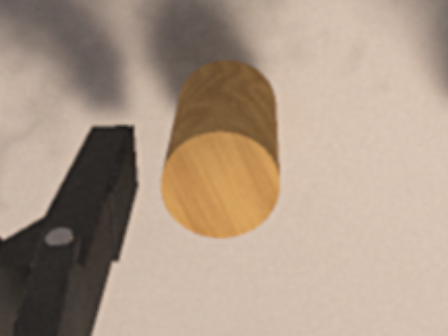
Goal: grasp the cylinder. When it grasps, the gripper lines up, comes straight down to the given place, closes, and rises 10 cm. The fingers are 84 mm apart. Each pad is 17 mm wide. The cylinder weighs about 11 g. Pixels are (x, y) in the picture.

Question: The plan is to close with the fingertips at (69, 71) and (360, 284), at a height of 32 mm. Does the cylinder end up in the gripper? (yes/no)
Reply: yes
